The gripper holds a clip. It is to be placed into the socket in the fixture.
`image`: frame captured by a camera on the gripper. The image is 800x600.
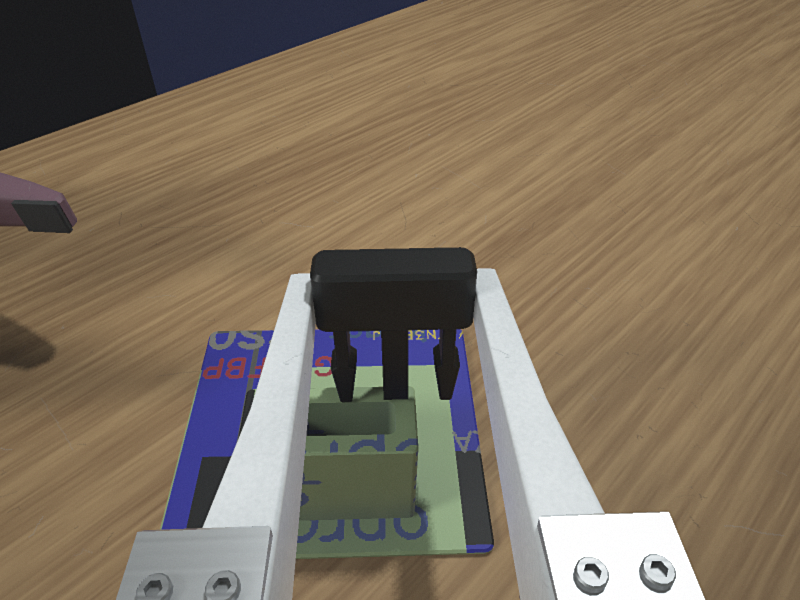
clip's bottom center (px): (395, 388)
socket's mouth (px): (329, 418)
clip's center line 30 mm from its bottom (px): (394, 293)
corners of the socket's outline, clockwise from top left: (264, 404), (395, 401), (396, 434), (259, 437)
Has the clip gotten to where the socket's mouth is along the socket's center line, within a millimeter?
yes
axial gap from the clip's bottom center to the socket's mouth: 0.6 mm
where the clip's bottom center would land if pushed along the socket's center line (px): (395, 390)
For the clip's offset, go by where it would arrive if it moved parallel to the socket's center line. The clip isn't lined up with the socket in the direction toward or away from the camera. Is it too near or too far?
Too far
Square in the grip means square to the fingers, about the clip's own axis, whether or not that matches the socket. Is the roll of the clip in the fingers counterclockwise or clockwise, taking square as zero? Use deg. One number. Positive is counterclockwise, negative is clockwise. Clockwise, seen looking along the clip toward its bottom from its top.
-1
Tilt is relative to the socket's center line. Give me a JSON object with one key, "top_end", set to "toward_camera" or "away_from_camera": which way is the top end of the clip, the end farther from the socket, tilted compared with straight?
{"top_end": "away_from_camera"}
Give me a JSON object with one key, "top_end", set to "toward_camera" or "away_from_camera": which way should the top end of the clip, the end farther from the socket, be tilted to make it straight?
{"top_end": "toward_camera"}
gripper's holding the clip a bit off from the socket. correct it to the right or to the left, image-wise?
to the left
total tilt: 4°
